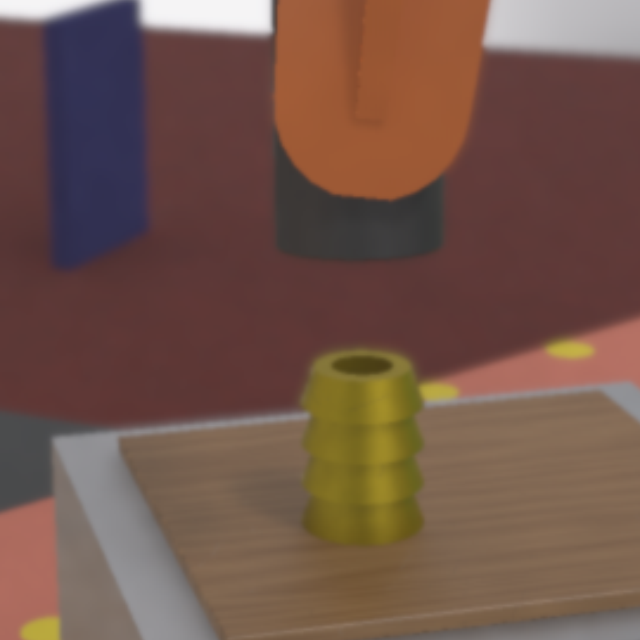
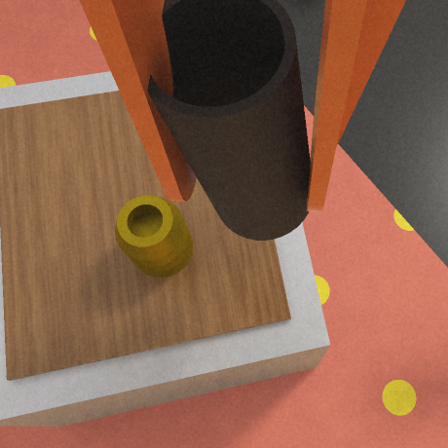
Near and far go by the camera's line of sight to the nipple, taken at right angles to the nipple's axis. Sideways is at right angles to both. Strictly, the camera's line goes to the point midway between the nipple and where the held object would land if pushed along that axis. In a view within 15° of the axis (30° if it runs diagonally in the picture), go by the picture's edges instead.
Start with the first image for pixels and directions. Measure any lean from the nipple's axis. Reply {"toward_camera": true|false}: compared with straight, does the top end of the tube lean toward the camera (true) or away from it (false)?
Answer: {"toward_camera": false}
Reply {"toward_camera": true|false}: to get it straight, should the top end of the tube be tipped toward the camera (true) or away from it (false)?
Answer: {"toward_camera": true}
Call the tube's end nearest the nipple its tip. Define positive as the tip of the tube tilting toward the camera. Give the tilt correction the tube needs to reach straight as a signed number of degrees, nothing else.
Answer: -6
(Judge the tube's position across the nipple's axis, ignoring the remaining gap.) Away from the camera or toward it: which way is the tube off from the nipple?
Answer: toward
